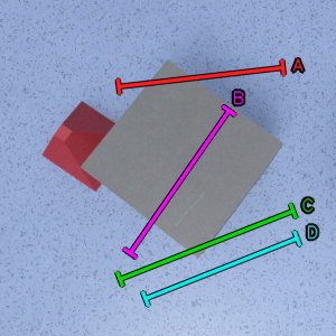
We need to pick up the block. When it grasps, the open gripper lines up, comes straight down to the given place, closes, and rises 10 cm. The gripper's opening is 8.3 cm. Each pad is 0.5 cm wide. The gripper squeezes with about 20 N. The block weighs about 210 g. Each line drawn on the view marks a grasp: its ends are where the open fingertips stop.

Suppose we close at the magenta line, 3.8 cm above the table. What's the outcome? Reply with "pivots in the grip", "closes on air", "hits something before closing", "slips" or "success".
success
